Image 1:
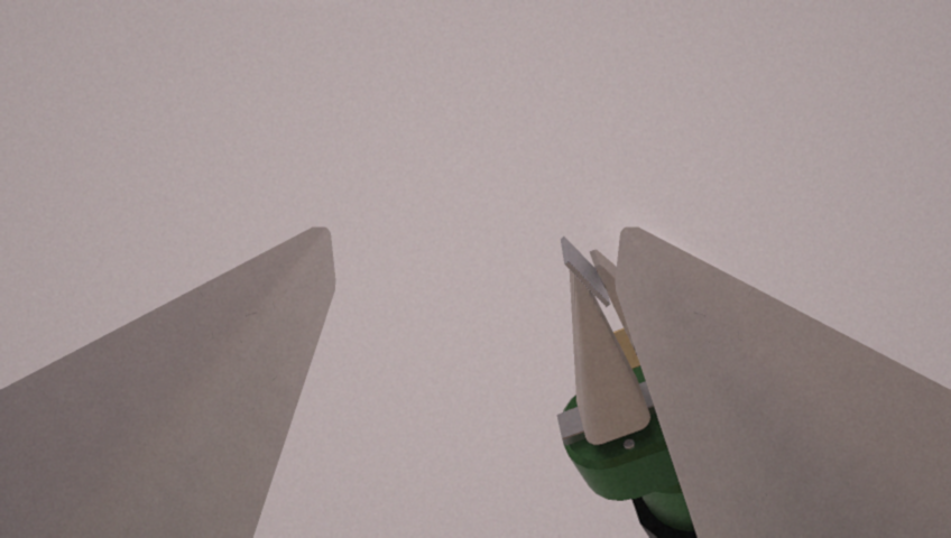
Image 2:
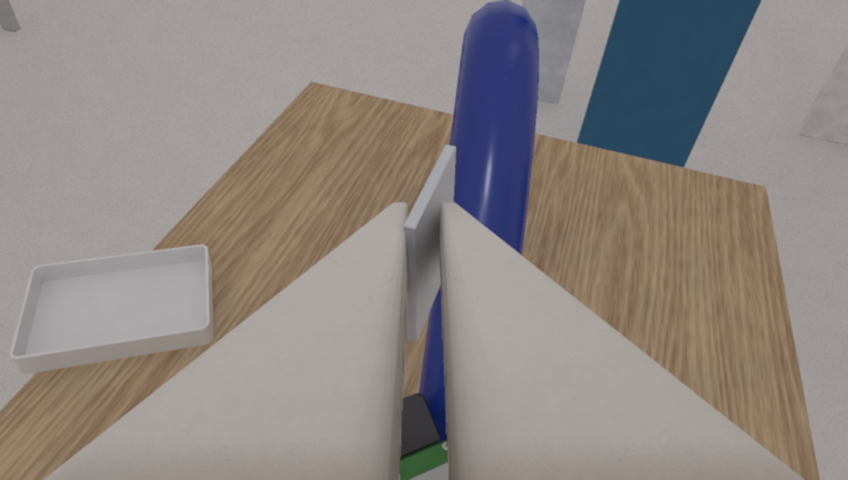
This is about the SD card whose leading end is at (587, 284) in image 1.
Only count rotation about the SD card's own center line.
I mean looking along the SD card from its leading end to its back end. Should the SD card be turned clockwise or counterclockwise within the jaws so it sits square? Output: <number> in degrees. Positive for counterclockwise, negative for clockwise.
-18
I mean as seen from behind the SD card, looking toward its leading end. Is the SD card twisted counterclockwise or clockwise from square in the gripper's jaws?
Clockwise
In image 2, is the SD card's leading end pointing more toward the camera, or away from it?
Away
